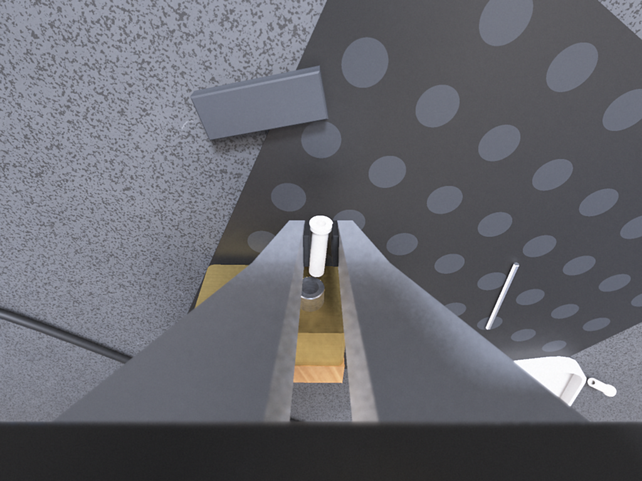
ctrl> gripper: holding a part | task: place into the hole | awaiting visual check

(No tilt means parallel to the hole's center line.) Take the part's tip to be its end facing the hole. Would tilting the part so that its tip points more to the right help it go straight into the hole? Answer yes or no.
yes

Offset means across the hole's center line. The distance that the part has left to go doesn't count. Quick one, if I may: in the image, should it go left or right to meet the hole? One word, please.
left
